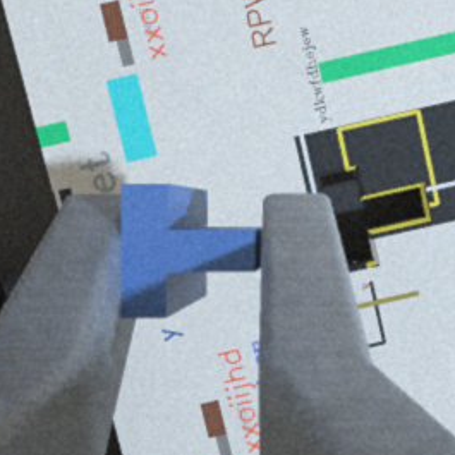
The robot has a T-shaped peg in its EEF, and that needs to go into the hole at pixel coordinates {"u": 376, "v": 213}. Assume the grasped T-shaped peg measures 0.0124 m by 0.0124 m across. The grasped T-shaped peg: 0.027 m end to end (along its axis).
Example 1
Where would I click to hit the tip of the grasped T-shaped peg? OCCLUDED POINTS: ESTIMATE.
[223, 242]
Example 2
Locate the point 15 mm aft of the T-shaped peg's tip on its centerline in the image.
[205, 246]
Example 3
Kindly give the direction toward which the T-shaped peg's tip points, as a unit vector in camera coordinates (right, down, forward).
[0.06, 0.04, 1.00]
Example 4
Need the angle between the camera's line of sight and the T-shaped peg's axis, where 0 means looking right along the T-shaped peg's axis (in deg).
7
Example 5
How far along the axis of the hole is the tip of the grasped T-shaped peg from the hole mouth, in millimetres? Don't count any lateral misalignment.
Hard to tell when looking along the axis: roughly 6 to 21 mm. A look from the side would settle it.
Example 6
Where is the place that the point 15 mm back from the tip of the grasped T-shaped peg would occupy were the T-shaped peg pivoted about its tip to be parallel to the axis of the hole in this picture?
[216, 274]
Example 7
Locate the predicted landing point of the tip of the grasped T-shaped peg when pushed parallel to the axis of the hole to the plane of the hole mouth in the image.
[229, 216]
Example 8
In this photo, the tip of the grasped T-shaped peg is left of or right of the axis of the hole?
Left
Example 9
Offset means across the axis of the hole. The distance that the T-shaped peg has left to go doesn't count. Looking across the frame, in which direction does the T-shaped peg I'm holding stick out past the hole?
To the left.
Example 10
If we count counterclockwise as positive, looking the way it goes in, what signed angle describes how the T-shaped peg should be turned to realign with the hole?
13°
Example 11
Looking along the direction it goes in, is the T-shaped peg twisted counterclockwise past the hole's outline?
No.
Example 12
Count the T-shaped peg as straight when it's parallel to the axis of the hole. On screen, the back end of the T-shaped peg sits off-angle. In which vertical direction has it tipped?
Up
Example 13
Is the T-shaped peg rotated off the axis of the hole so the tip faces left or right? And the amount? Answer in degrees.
4° right
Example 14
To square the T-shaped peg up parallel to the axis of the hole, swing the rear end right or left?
Right
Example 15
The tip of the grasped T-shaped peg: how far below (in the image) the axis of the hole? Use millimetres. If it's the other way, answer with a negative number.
0.3
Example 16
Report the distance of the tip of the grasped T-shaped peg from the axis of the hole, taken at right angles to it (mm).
19.7
